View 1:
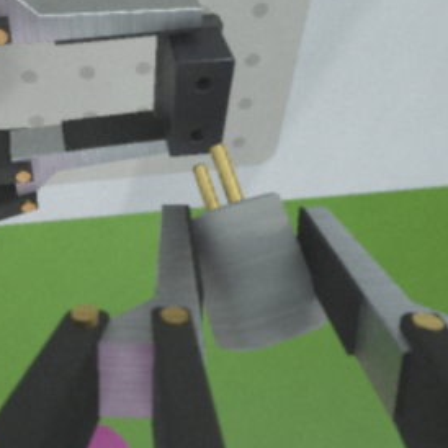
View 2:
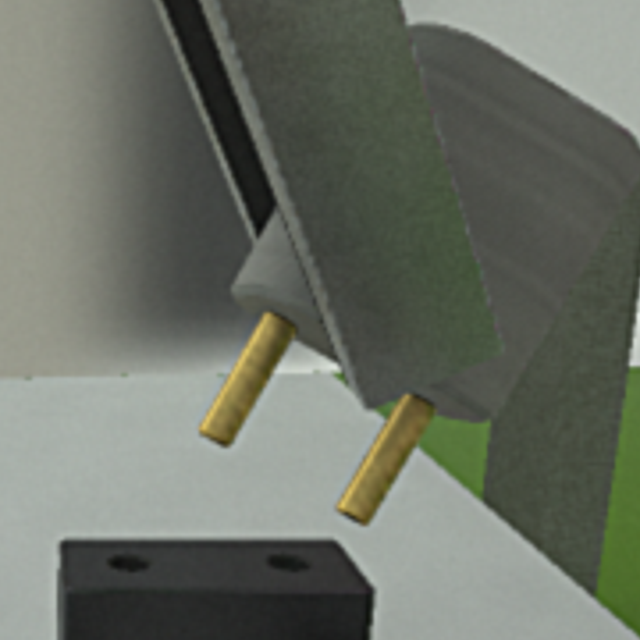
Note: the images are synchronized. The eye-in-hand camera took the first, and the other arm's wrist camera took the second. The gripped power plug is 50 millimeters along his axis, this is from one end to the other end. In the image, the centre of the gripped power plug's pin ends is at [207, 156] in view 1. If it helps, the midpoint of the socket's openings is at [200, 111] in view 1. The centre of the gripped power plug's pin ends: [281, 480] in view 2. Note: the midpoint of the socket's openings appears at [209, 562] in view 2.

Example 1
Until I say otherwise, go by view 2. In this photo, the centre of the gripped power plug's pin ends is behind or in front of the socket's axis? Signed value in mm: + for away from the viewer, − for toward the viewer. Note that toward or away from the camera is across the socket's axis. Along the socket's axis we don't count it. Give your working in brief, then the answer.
View 2: tip at [281, 480], socket at [209, 562]
View 1: tip at [207, 156], socket at [200, 111]
Let g be the gap along the axis, d the offset away from view 2's camera, and s the offset to the right in view 2
s ≈ 7.7 mm
In view 2 it looks 10.2 mm out along the axis: 0.93 g + 0.37 d - 0.01 s = 10.2
In view 1 it looks -2.6 mm across the axis (right is positive): 0.84 d - 0.55 s = -2.6
Solving: g = 10.3 mm, d = 1.9 mm
Final answer: 1.9
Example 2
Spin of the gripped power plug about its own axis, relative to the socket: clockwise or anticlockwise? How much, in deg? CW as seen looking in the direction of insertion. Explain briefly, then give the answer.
Across its tip, its midline runs from [196, 432] to [365, 527]
Matched to the socket, that would run from [197, 432] to [364, 527]
So it's rolled about 1° clockwise
Final answer: 1° clockwise
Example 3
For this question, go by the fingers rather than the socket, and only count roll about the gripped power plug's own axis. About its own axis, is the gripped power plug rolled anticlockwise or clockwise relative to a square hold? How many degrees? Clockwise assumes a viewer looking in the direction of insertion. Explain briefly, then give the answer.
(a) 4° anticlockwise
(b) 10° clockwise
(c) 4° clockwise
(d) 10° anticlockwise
Across its tip, its midline runs from [196, 432] to [365, 527]
Square in the fingers, that would run from [201, 435] to [358, 524]
So it's rolled about 10° clockwise
Final answer: b
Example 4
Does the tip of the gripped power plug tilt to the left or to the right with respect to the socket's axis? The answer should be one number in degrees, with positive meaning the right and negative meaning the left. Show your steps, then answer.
Tip at [281, 480]
30 mm back along its center line: [414, 254]
If it were straight, that would be at [301, 220]
The difference has a component of 121.5 px to the right
At about 9.28 px/mm, that's 121.5 / 9.28 = 13.1 mm
Its back end leans asin(13.1 / 30) = 26° that way, so its tip points to the left
Final answer: -26
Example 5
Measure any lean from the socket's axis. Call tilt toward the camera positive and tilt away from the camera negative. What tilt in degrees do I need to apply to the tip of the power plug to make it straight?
-18°
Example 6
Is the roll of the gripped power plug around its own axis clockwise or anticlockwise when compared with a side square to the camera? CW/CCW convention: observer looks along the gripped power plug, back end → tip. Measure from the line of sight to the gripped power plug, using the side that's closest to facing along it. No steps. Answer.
anticlockwise
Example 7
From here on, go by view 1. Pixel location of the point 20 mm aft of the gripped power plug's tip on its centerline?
[230, 224]
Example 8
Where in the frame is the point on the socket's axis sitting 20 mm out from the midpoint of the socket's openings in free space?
[218, 160]
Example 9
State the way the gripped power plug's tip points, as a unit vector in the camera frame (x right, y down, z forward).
[-0.28, -0.91, 0.31]
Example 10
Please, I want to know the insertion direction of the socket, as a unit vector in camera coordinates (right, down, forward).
[-0.14, -0.64, 0.75]
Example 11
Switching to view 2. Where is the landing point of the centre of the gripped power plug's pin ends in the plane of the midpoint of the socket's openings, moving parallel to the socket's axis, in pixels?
[275, 561]
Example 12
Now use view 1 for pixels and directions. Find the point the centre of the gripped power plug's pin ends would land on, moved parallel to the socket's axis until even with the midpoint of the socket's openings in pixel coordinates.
[198, 132]
